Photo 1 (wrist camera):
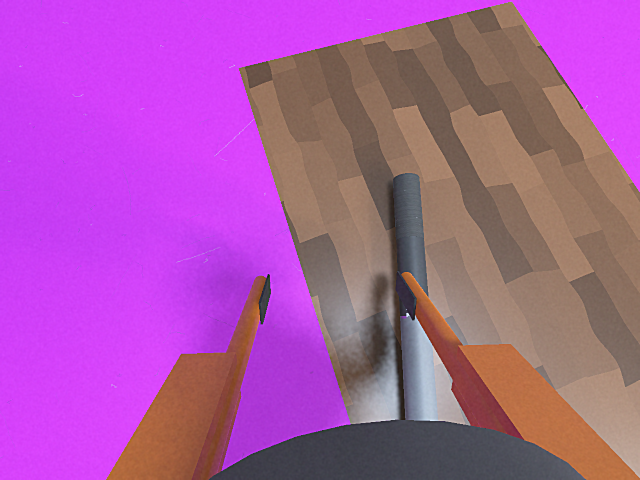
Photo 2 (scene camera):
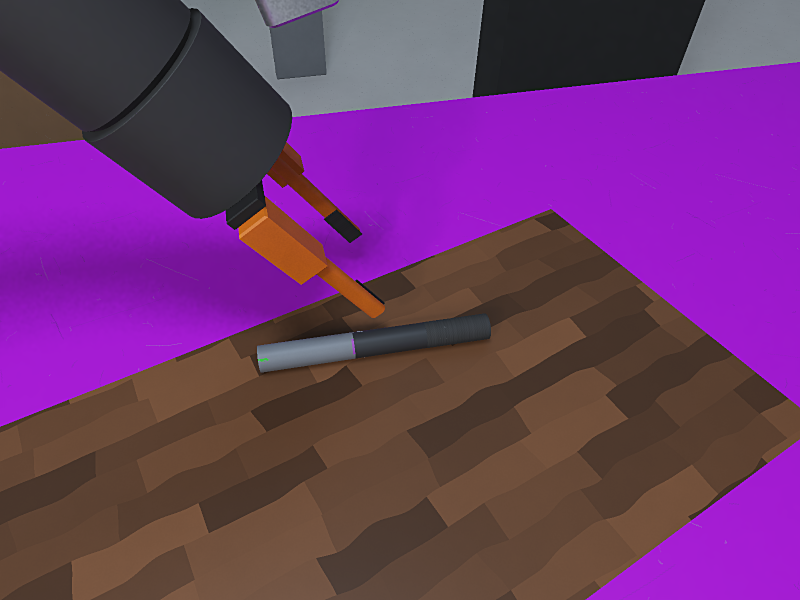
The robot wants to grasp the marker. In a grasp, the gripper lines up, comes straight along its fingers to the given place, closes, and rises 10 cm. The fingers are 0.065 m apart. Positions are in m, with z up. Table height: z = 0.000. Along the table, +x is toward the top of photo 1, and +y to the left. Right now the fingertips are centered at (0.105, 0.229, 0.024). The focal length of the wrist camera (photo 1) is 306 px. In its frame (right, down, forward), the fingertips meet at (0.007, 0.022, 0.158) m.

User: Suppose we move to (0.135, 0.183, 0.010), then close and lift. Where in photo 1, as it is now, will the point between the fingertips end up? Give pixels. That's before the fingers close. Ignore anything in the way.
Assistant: (409, 236)

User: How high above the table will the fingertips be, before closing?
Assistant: 0.010 m

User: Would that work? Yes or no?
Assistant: Yes

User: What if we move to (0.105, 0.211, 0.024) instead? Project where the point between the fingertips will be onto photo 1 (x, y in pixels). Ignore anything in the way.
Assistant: (369, 282)

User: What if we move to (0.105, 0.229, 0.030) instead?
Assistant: (334, 280)

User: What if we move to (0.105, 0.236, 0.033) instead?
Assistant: (322, 279)

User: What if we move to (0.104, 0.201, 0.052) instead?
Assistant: (403, 275)
